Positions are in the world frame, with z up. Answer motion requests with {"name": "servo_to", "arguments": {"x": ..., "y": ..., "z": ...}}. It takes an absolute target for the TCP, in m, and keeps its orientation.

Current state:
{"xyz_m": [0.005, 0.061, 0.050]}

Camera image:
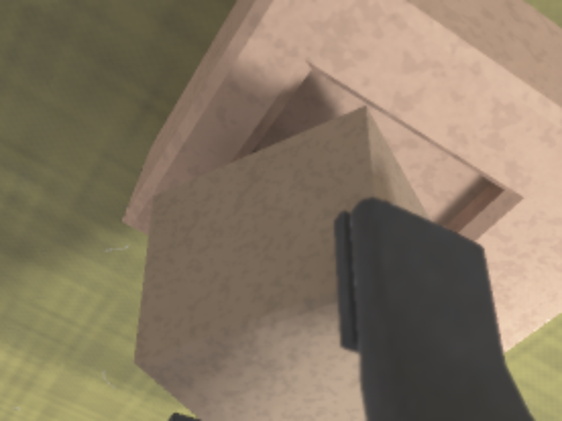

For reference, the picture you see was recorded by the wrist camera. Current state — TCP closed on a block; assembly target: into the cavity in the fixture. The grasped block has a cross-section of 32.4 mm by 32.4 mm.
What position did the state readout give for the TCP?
[0.005, 0.061, 0.050]
